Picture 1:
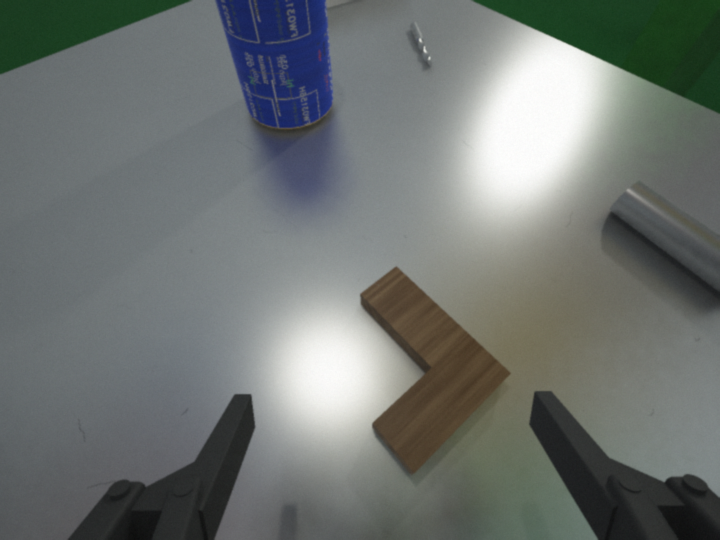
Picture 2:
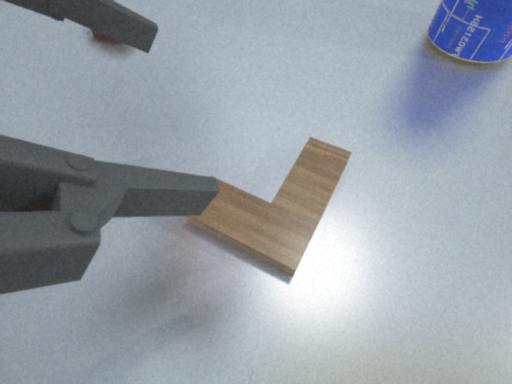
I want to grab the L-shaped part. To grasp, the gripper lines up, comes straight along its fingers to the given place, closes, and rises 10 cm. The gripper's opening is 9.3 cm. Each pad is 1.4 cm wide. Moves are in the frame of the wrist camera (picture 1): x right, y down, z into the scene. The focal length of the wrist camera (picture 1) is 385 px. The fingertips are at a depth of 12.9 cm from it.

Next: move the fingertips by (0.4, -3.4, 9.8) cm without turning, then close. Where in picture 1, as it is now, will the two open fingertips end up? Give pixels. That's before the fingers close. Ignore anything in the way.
(305, 292) and (463, 290)

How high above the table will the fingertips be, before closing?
1.1 cm

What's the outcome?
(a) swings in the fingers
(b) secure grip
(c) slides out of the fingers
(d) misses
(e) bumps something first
c

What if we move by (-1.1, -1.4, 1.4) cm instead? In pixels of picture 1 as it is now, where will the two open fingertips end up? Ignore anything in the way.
(234, 359) and (485, 356)

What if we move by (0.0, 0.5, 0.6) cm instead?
(258, 420) and (523, 418)

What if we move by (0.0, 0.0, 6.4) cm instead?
(289, 364) and (474, 362)

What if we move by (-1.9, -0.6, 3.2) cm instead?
(229, 368) and (453, 365)

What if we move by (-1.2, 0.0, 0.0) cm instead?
(216, 411) and (494, 408)

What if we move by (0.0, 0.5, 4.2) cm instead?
(279, 388) and (489, 386)

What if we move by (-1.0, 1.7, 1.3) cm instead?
(235, 444) and (487, 442)
